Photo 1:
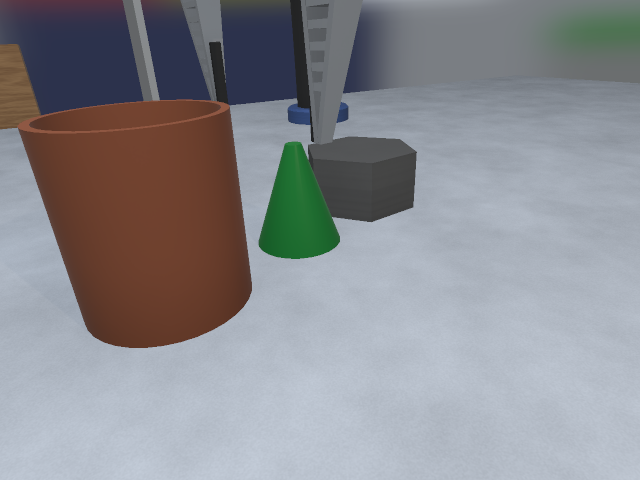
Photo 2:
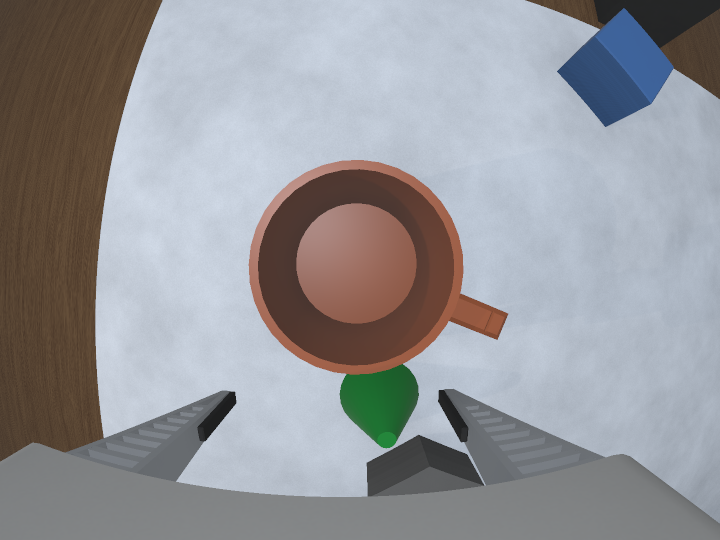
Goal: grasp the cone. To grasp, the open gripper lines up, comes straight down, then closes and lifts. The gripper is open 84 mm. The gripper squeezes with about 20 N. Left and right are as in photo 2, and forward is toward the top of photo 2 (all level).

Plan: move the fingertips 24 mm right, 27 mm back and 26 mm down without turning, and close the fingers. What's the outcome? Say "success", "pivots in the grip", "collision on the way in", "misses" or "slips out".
success

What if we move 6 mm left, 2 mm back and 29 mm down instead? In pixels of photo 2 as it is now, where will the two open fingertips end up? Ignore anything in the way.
(244, 379) and (413, 379)

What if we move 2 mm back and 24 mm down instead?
(252, 382) and (426, 380)
